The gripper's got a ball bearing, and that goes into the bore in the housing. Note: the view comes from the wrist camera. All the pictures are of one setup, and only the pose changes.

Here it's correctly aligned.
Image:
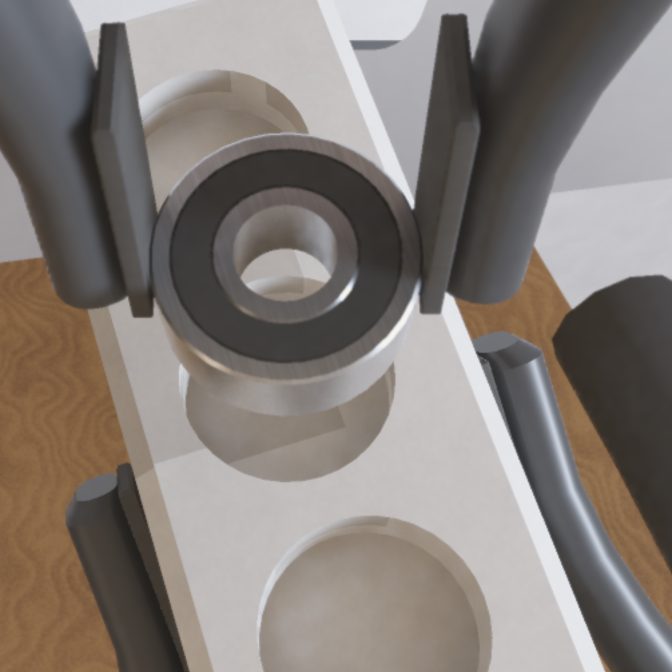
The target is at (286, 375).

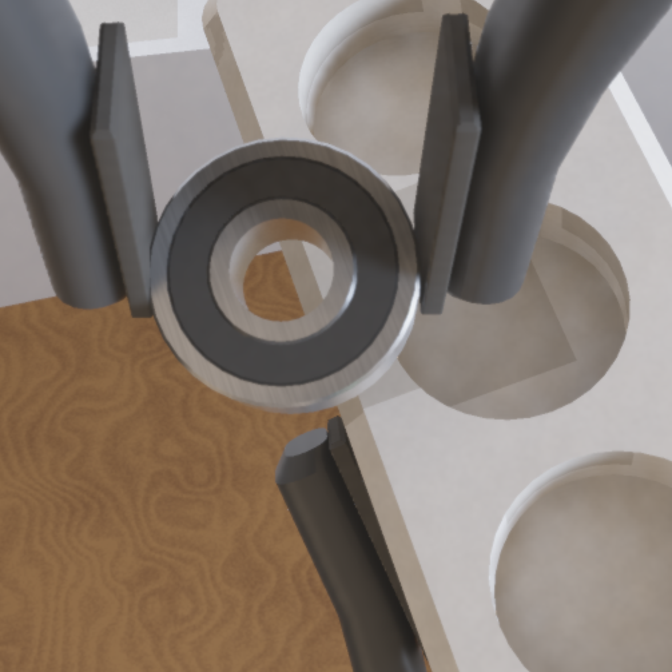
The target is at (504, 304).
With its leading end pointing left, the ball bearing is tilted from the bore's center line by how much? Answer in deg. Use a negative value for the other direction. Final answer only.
+2.5
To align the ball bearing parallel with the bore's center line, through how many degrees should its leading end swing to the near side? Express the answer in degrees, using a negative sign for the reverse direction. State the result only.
+14.4

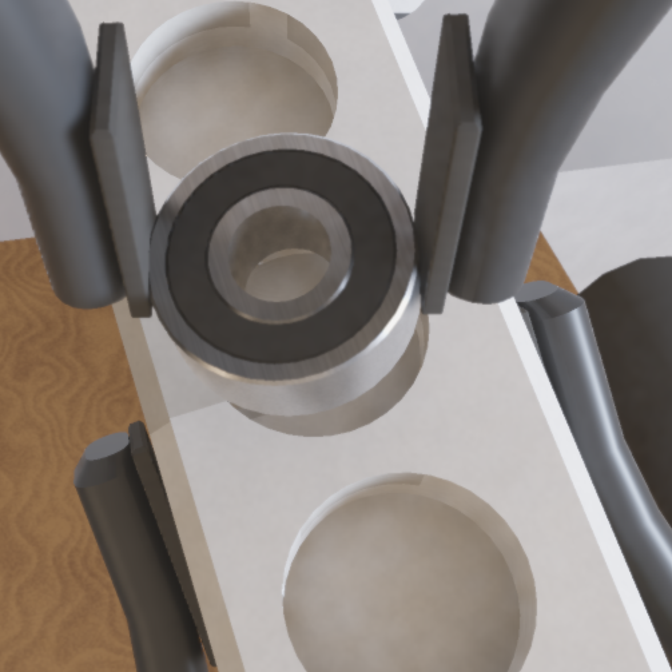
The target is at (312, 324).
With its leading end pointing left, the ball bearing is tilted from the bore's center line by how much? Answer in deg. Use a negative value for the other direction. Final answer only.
-6.9
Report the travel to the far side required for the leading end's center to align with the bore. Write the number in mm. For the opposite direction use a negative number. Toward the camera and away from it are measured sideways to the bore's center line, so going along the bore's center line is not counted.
+2

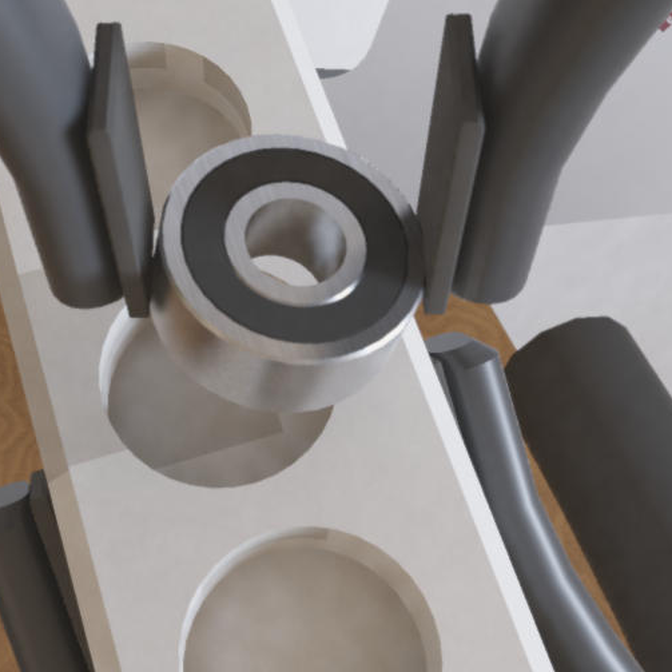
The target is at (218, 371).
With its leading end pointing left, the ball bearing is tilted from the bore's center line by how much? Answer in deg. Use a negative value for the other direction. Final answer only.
+8.6
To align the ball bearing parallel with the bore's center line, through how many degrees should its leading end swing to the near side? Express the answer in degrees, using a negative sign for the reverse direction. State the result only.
-7.3
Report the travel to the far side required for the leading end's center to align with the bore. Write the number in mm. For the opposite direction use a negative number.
-3

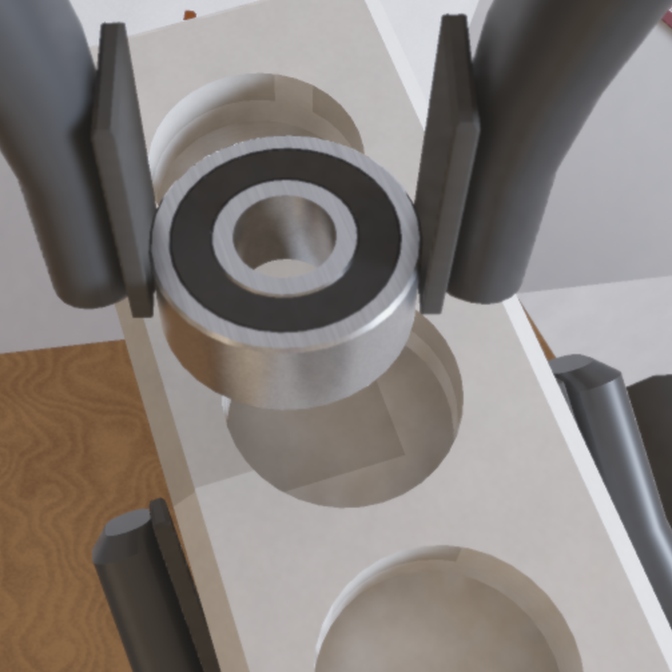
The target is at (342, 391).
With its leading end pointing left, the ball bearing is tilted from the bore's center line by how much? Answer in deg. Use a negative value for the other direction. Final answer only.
-0.7
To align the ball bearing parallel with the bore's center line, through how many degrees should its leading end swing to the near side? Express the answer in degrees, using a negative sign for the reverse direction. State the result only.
-7.8
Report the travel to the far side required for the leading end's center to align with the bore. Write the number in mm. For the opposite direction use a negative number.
-3

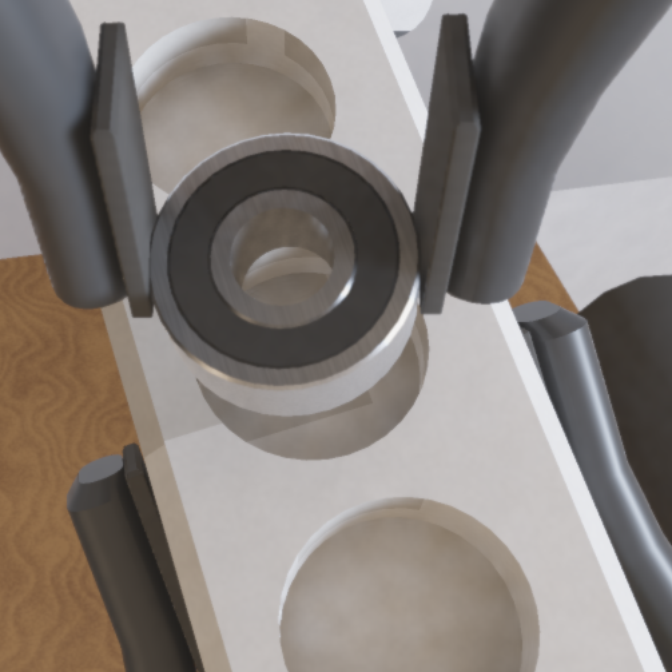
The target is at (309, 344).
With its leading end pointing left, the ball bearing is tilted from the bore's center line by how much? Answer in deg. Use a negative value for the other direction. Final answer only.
-3.7
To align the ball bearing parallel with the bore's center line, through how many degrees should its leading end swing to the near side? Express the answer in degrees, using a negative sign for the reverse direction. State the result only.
+3.3
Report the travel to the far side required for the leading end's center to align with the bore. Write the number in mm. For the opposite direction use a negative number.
-1

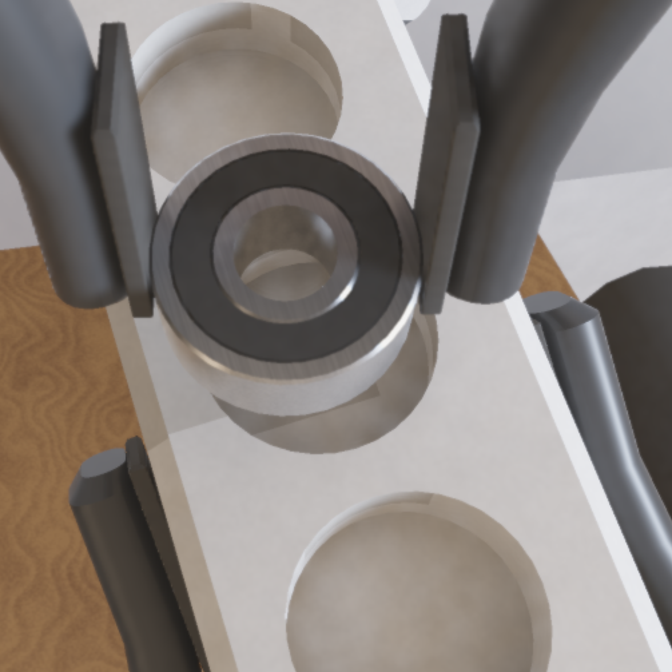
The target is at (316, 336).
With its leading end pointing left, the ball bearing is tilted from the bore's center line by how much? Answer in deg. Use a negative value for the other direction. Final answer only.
0.0
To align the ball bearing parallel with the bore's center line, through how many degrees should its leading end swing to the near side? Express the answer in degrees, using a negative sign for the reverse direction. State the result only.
0.0
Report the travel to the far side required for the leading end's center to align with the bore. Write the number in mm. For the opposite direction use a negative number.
-1

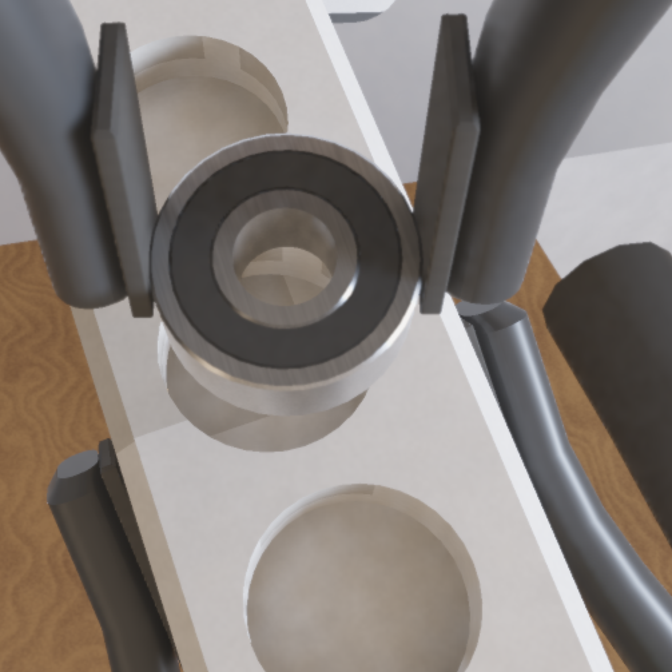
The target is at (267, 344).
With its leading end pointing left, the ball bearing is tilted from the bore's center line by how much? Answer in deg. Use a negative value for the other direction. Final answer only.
-0.5
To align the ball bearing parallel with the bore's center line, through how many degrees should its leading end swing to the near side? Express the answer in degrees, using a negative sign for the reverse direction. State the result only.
+2.0
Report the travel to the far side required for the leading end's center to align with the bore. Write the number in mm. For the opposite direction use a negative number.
+2
